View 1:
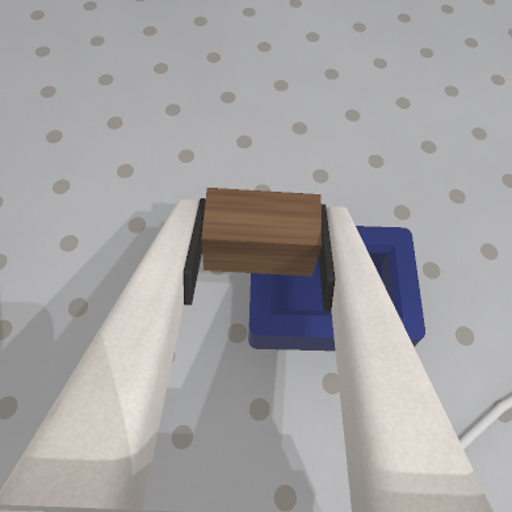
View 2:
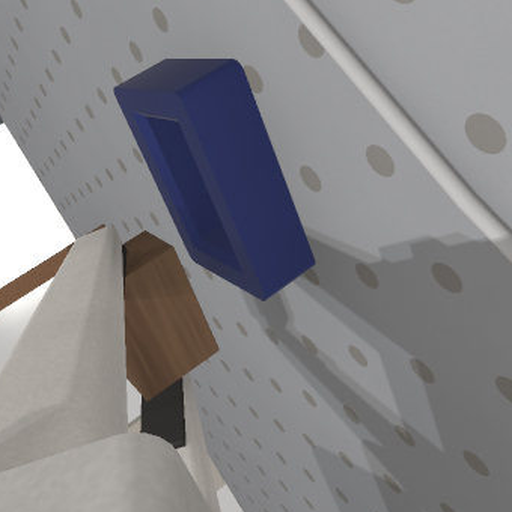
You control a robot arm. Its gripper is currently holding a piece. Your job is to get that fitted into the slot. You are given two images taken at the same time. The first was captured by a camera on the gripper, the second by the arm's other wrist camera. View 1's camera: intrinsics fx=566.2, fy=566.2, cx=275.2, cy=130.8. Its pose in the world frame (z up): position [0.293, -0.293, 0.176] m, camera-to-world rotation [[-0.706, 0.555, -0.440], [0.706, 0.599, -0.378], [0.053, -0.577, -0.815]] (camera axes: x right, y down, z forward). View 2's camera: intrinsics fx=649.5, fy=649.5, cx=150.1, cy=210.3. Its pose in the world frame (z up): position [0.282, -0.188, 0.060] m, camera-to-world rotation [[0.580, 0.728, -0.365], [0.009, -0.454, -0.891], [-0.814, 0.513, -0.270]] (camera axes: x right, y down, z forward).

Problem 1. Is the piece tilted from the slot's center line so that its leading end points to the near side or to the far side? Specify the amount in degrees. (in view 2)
0°
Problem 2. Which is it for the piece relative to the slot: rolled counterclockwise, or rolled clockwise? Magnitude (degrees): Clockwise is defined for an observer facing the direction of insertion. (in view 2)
clockwise, 1°
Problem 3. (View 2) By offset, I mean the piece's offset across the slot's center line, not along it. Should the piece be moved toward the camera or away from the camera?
toward the camera
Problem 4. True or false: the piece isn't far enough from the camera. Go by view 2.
False
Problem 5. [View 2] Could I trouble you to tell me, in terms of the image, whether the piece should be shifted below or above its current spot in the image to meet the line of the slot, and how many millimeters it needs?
Above, 18.9 mm
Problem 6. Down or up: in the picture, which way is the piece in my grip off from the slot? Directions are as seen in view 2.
down
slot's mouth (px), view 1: [335, 278]
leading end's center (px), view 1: [259, 249]
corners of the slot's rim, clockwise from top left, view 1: [278, 246], [389, 250], [395, 311], [277, 307]
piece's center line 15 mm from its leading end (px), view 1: [261, 226]
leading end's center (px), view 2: [182, 289]
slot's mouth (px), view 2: [186, 191]
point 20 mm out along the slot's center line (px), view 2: [114, 237]
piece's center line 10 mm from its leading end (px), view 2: [149, 312]
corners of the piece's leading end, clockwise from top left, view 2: [145, 229], [173, 246], [220, 350], [190, 326]
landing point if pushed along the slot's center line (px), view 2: [214, 268]
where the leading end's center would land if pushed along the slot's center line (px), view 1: [258, 262]
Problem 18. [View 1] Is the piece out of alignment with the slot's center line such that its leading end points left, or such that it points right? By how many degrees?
left, 1°
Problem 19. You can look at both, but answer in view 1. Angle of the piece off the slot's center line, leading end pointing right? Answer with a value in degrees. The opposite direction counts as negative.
-1
